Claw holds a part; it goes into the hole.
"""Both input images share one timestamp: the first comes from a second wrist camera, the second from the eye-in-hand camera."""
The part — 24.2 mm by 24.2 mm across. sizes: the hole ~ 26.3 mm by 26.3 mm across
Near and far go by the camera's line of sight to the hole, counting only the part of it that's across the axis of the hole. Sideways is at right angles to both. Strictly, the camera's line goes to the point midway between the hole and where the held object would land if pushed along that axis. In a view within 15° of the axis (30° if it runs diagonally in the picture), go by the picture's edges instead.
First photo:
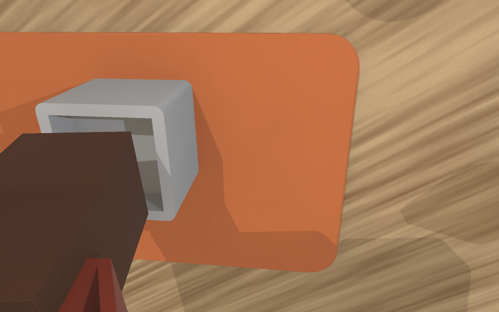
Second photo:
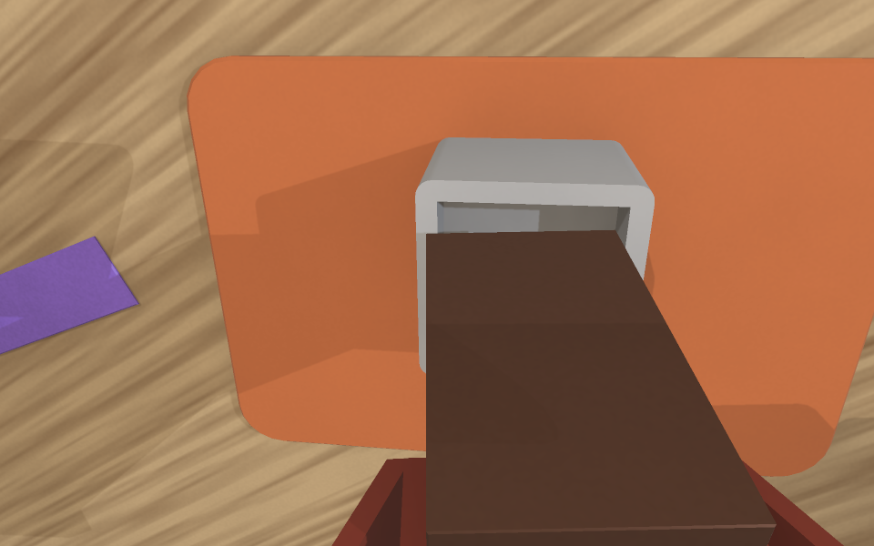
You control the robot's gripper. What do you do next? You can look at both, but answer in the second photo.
Swing the part's back end 7° left and 7° to the near side, pivoting on its tip. Shift the part 1.7 mm right. Then push it straight in.
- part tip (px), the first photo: (90, 176)
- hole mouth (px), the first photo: (108, 165)
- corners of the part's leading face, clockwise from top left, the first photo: (22, 133), (130, 131), (148, 213), (55, 215)
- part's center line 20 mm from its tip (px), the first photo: (52, 236)
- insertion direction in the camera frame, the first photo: [0.12, -0.42, 0.90]
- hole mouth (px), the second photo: (527, 289)
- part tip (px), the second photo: (515, 308)
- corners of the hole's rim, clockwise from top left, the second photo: (437, 201), (630, 207), (609, 370), (438, 360)
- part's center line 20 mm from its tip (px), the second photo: (537, 413)
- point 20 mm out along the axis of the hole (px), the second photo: (530, 366)
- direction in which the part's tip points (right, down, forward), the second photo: [-0.01, -0.53, 0.85]
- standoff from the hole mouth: 5.9 mm
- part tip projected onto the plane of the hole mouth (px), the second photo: (515, 289)
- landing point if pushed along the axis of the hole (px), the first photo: (102, 165)

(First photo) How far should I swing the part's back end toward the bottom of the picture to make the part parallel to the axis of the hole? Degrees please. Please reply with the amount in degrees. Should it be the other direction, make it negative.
-10

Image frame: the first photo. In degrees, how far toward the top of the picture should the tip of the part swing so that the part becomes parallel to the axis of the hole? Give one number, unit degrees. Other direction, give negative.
-10

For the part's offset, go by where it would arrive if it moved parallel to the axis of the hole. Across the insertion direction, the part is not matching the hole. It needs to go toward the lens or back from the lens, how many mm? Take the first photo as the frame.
Toward the lens, 1.2 mm.

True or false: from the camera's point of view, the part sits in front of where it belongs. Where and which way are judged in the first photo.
False
